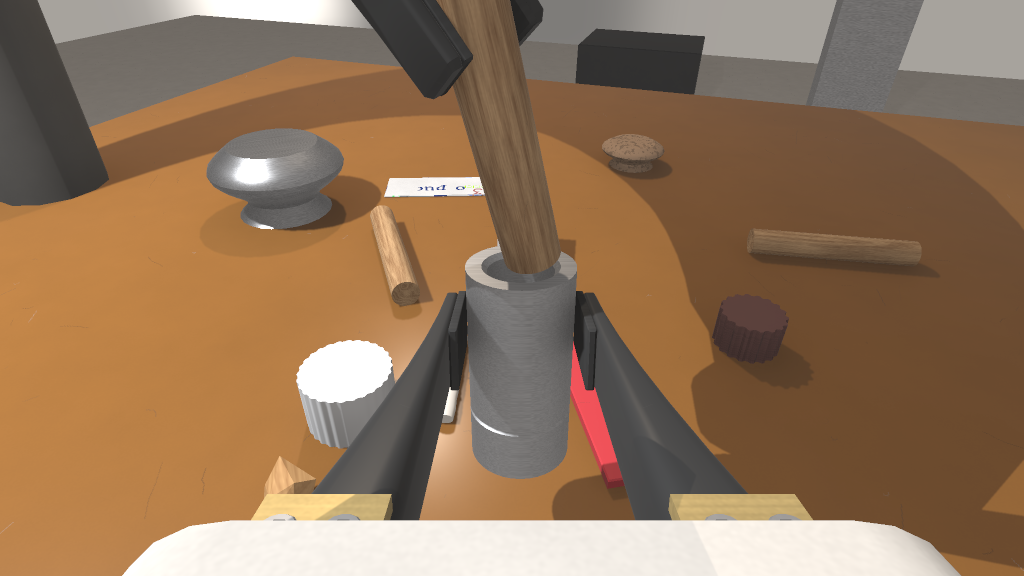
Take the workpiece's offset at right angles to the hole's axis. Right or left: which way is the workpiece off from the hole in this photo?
It's off to the right.
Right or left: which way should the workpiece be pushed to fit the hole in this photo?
It should be pushed to the left.
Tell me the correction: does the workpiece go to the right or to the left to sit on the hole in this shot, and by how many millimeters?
To the left, 3.1 millimeters
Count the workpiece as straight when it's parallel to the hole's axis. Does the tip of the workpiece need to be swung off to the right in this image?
No.
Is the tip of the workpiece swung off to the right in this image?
Yes.
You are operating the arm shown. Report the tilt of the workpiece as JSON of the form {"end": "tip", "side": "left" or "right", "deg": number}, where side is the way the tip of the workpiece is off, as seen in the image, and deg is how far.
{"end": "tip", "side": "right", "deg": 12}
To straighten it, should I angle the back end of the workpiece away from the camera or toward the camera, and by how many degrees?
Away from the camera, 16 degrees
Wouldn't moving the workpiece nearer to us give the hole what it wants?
No
